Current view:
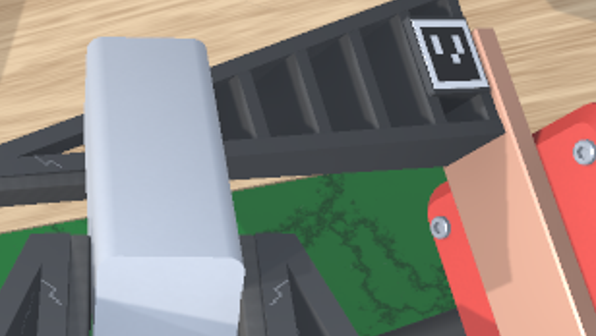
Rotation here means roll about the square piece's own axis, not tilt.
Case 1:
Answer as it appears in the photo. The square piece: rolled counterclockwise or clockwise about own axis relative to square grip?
Clockwise
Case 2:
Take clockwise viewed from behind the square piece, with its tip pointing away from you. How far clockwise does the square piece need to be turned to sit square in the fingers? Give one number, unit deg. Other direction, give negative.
-3
